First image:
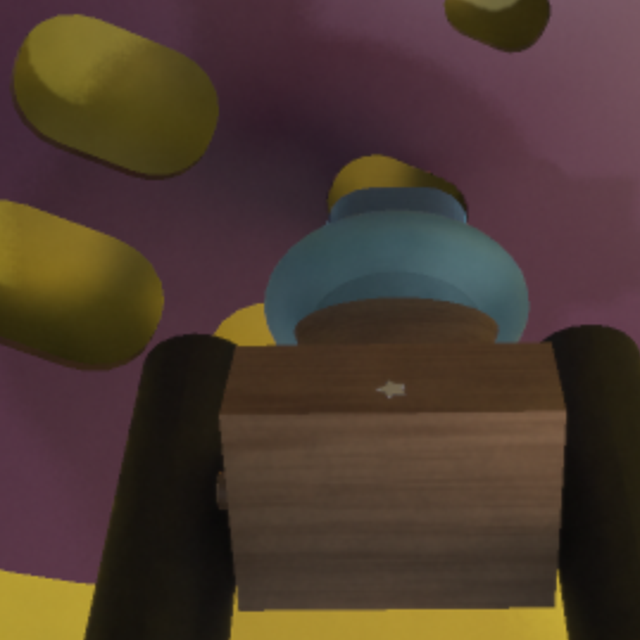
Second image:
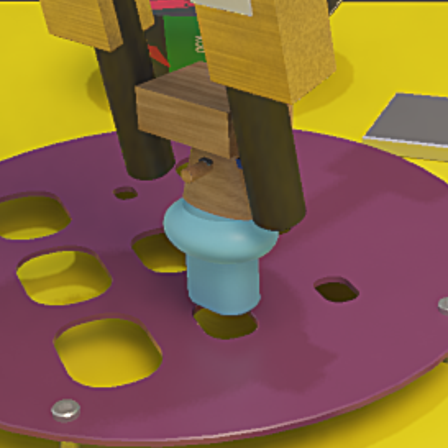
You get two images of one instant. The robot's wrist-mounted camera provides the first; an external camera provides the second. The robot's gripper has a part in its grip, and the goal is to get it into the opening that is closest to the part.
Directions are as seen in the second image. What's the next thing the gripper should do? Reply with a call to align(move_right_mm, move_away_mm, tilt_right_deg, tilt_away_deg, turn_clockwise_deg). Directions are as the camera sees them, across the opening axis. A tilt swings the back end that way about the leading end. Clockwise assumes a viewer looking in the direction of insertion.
align(0.0, 0.0, 0, -1, 25)

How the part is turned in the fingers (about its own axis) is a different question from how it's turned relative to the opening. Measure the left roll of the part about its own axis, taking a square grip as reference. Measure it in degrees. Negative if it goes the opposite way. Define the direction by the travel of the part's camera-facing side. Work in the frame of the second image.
0
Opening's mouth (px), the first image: x=397, y=211
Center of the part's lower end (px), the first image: x=397, y=230
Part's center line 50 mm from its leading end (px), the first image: x=395, y=453
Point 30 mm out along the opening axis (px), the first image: x=398, y=322
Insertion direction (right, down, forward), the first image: [-0.01, -0.44, 0.90]
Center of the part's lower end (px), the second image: x=224, y=298
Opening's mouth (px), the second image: x=225, y=317
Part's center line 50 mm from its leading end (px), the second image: x=214, y=120
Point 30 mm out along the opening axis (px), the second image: x=219, y=216
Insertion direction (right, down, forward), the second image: [0.07, 0.91, 0.40]
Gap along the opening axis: 5.9 mm
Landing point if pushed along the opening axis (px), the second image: x=225, y=317
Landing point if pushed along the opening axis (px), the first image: x=397, y=211
